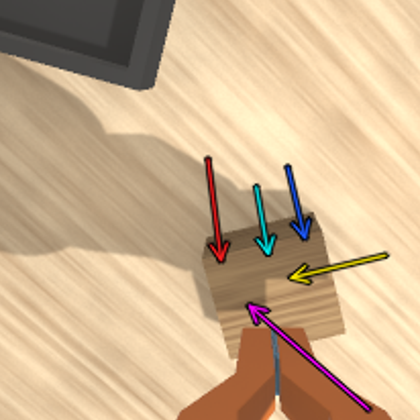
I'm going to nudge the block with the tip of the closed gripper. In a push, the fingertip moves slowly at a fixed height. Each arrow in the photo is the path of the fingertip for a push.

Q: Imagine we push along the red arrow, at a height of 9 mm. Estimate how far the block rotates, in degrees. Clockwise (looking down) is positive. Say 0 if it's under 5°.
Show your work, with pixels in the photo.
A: The push goes from (208, 159) to (221, 260).
In the photo, it goes mostly down.
The center of mass is at (273, 283).
The push's line passes left of the center of mass.
Pushing down, left of the center of mass, turns it counterclockwise.
Answer: -18
